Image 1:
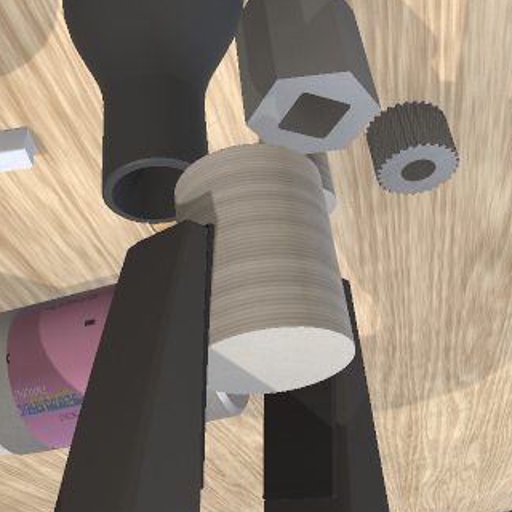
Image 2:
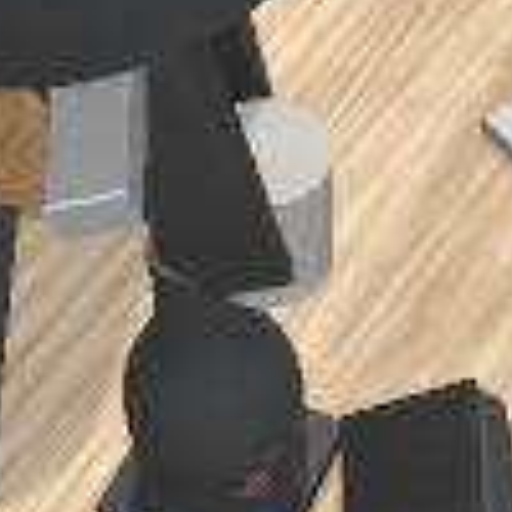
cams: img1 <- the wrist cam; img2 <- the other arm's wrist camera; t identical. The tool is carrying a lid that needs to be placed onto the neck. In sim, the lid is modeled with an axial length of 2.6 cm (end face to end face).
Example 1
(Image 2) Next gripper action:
Shift the lid 11.7 mm left and 7.3 mm away from the camera. Then slide it straight on.
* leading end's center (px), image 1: (248, 189)
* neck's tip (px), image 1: (156, 194)
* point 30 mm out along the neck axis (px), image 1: (169, 389)
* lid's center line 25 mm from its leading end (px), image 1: (271, 355)
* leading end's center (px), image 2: (269, 257)
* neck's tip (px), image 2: (194, 243)
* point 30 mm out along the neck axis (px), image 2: (178, 121)
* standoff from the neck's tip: 3.9 mm
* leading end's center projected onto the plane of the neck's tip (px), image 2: (270, 272)
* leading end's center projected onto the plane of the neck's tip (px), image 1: (245, 167)

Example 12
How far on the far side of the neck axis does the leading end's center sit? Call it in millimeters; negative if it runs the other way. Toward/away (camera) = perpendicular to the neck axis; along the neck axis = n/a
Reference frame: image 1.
-4.6

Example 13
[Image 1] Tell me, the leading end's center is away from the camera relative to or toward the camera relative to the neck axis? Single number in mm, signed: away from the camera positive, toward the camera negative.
-4.6
